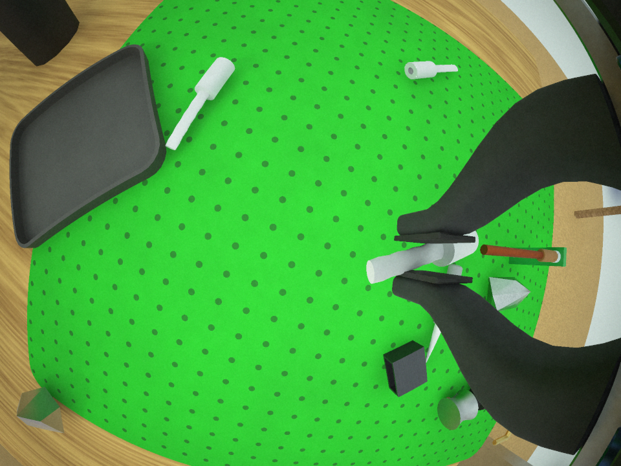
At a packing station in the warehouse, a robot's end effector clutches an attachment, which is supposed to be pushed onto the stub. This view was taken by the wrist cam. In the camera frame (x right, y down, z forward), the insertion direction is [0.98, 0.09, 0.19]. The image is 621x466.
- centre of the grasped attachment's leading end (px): (465, 239)
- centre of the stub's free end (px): (483, 249)
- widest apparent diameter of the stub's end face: 10 px
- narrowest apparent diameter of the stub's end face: 8 px
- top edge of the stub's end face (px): (484, 244)
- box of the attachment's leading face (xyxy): [453, 225, 478, 254]
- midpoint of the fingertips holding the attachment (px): (409, 256)
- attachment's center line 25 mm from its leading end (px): (438, 250)
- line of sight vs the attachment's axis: 27.6 deg
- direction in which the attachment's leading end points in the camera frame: [0.88, -0.13, 0.45]
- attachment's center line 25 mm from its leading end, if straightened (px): (425, 234)
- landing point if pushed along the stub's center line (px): (483, 242)
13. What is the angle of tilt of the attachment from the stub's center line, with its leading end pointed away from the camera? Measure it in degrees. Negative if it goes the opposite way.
17.1
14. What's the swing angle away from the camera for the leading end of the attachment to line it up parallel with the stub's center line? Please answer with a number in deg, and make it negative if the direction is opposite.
-17.1
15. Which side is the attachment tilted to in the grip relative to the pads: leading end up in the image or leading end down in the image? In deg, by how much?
13.5 deg up
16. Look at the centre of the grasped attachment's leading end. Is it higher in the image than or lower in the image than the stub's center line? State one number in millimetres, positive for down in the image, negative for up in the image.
-3.5
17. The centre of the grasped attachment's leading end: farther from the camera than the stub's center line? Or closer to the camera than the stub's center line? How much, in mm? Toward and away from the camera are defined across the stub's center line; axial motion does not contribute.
0.8 mm farther
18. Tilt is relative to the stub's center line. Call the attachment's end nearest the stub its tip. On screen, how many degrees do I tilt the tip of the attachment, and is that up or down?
12.0°, down
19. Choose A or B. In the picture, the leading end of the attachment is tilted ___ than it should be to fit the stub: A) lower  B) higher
B
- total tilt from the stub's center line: 20.8 deg
